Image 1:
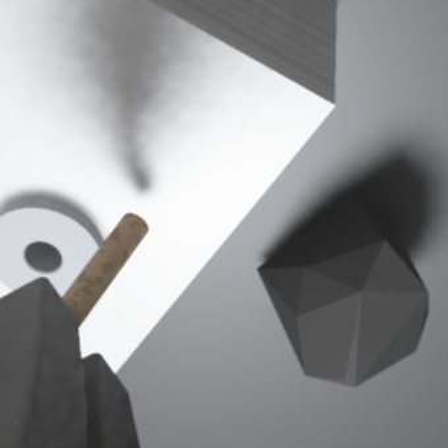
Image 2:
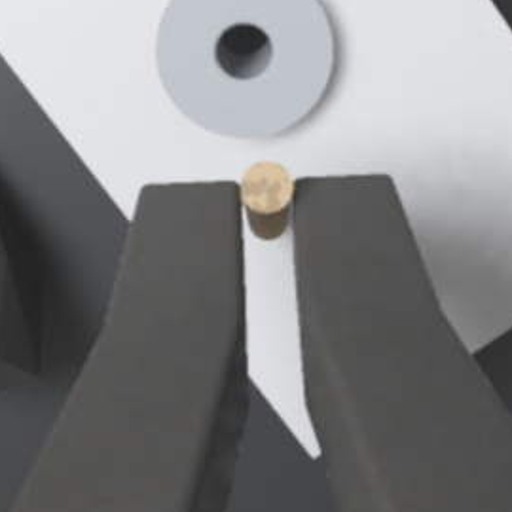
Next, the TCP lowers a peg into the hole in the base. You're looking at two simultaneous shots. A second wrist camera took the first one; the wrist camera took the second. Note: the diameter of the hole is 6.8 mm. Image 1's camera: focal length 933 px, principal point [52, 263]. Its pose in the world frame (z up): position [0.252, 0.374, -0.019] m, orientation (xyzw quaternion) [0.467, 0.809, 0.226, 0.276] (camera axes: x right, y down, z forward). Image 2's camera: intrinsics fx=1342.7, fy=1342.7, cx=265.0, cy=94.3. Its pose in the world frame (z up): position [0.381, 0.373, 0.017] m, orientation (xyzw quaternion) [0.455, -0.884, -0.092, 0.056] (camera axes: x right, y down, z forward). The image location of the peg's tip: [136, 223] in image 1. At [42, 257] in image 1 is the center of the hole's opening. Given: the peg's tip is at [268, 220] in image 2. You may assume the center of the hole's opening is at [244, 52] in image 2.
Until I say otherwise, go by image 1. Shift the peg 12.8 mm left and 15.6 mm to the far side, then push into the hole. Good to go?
No. Tilt the peg's back end 16° right and 17° to the near side, pivoting on its tip. Then make that move, and guide it straight in.
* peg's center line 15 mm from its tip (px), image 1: [87, 289]
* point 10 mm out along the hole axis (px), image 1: [27, 295]
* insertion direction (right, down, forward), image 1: [0.24, -0.62, 0.75]
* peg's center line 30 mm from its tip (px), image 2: [266, 194]
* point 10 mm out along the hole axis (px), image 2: [244, 68]
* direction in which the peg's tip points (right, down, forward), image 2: [0.01, 0.18, 0.98]
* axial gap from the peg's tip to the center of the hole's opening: 2.6 mm
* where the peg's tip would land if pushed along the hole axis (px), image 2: [267, 214]
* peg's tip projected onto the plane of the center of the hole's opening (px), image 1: [138, 214]
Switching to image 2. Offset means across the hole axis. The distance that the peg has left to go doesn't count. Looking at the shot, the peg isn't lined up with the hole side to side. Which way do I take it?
Left
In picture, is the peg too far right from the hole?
Yes
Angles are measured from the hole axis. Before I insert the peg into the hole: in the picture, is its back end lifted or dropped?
Lifted
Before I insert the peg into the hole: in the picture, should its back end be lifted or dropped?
Dropped
